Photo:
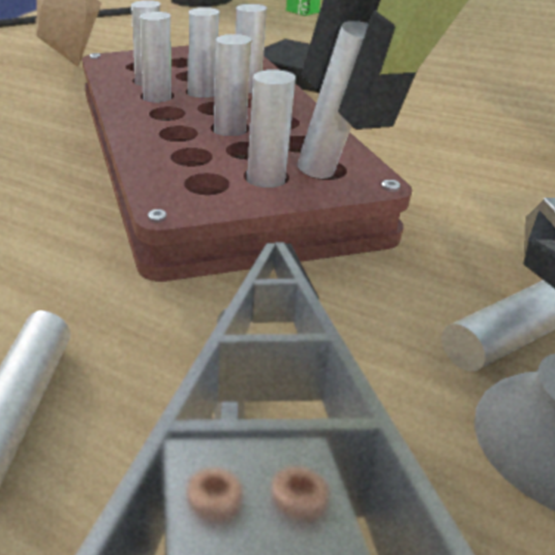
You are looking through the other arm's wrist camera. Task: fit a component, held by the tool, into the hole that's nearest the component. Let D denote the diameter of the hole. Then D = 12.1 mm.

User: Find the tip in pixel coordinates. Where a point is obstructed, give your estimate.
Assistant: [315, 167]
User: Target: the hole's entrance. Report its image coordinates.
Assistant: [324, 169]
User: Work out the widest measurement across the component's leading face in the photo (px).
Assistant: 38 px
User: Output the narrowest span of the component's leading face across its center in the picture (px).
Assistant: 20 px
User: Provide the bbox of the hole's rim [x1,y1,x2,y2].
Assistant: [301, 159, 347, 180]
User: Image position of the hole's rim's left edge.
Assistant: [301, 167]
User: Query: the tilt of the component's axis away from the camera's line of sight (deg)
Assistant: 58°
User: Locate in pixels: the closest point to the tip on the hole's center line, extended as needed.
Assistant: [324, 165]
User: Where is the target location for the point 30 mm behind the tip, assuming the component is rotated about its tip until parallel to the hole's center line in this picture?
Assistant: [330, 56]
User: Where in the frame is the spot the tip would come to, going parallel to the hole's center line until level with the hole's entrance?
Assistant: [315, 170]
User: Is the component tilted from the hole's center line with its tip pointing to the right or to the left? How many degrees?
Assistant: left, 10°
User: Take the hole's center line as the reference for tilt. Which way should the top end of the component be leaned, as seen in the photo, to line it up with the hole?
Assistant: Left
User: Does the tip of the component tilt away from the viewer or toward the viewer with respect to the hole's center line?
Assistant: away
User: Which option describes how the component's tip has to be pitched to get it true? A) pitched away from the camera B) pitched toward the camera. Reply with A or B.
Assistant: B
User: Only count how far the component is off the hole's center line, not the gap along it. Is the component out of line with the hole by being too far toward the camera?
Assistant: Yes
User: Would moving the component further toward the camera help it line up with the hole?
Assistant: No
